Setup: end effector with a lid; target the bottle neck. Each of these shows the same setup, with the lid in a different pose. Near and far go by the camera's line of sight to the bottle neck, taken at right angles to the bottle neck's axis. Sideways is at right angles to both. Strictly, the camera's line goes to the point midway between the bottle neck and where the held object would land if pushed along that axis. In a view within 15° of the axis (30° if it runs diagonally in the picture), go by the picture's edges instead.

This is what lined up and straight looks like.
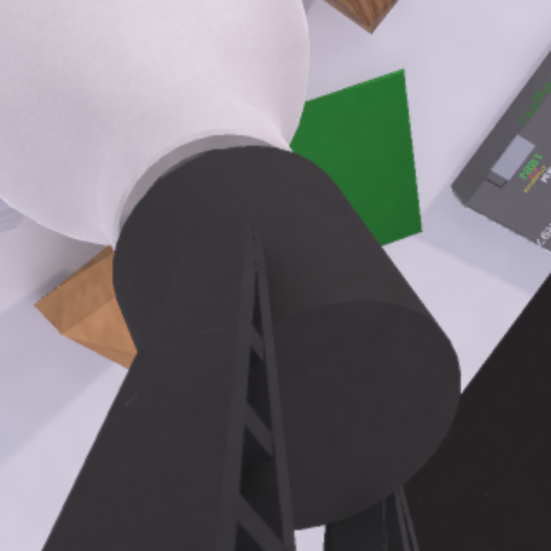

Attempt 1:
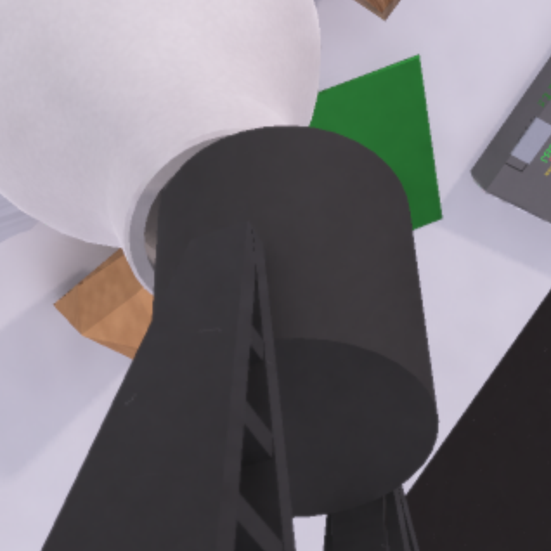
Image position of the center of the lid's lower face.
(284, 226)
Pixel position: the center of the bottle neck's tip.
(229, 227)

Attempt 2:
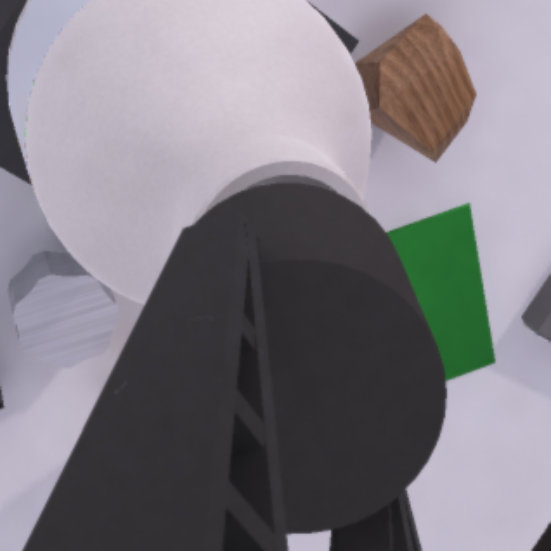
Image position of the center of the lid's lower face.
(286, 301)
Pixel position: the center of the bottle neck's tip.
(283, 252)

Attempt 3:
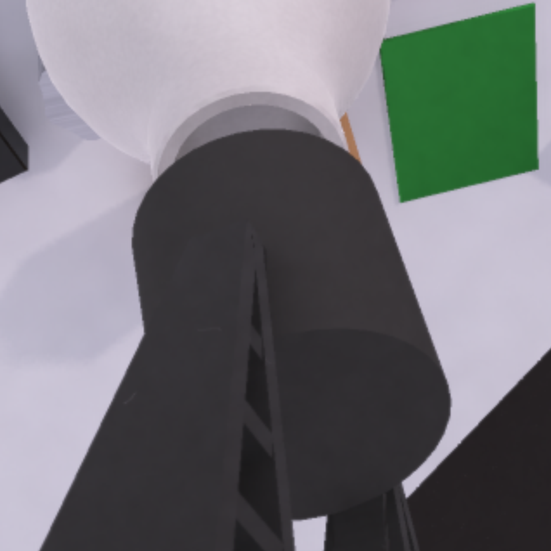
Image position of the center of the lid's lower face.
(257, 233)
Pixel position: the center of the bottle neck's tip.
(253, 176)

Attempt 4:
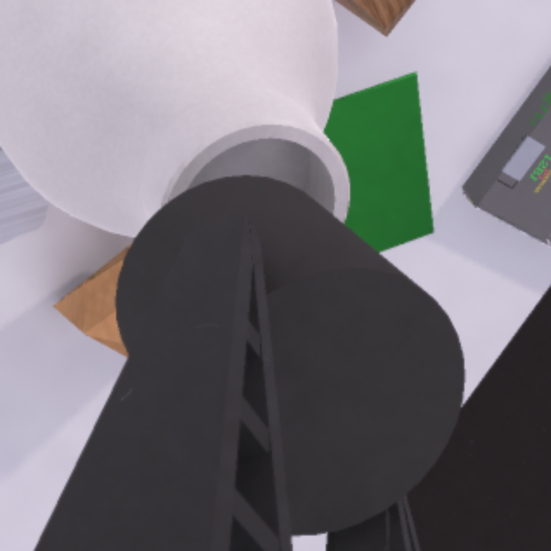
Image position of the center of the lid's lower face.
(235, 294)
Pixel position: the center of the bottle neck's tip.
(258, 214)

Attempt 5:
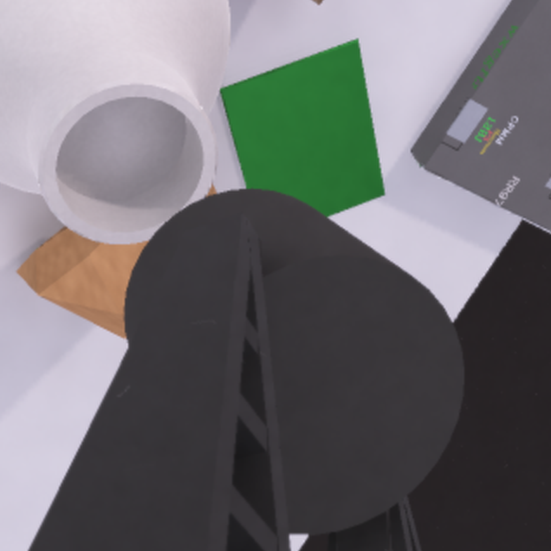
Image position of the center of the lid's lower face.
(244, 308)
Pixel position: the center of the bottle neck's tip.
(131, 167)

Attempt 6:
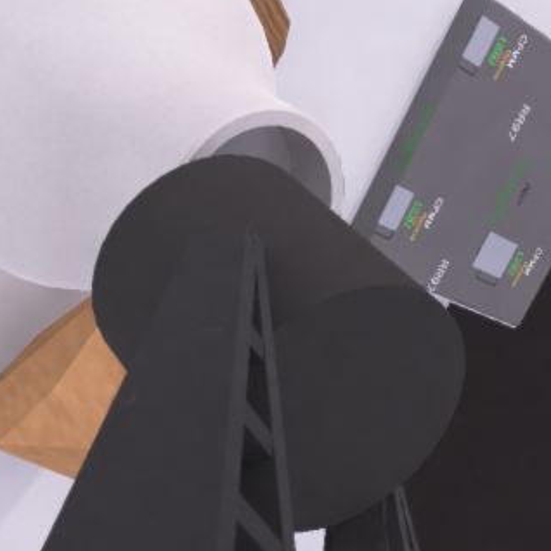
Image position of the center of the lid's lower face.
(209, 271)
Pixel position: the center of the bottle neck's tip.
(259, 212)

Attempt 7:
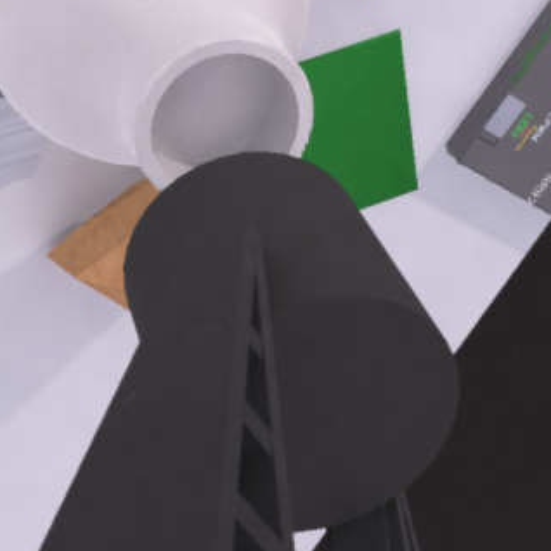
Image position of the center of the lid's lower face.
(246, 265)
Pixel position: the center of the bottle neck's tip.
(226, 127)
